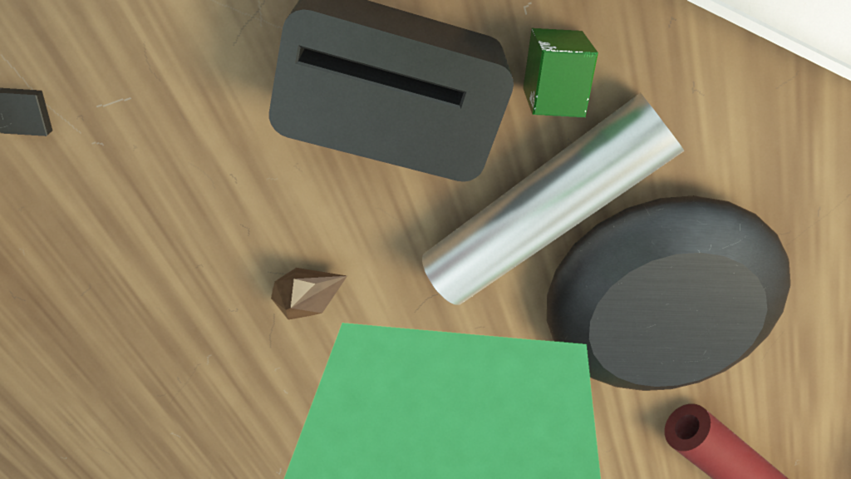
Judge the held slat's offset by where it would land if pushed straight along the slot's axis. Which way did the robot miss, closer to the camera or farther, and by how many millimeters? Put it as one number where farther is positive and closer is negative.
+21.2 mm
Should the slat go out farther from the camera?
No
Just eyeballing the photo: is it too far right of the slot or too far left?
It's too far right.
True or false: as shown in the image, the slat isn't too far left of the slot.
True
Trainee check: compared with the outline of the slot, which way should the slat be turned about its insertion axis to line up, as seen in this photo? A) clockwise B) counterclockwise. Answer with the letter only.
A
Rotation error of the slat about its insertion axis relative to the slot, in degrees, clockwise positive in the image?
-16
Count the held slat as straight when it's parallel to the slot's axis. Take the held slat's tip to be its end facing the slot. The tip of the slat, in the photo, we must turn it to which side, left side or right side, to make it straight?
left
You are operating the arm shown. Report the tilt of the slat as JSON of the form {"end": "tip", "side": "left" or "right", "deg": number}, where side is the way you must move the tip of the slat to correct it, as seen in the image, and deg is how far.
{"end": "tip", "side": "left", "deg": 8}
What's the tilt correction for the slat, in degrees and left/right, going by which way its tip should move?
8° left
